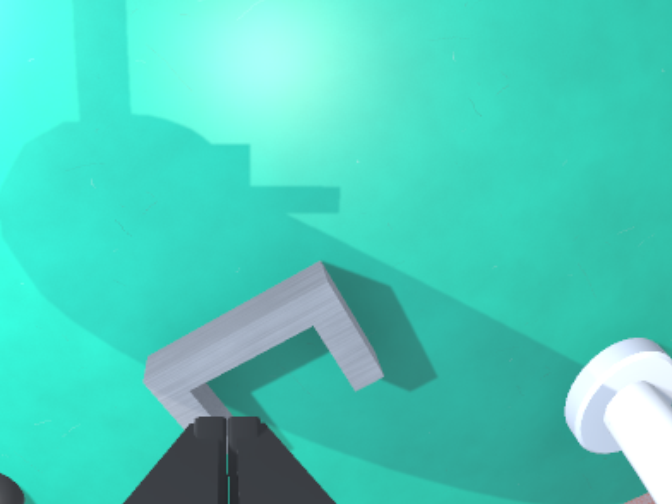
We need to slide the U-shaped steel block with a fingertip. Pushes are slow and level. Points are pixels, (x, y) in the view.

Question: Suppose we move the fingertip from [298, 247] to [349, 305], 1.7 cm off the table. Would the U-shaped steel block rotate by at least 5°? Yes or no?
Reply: Yes
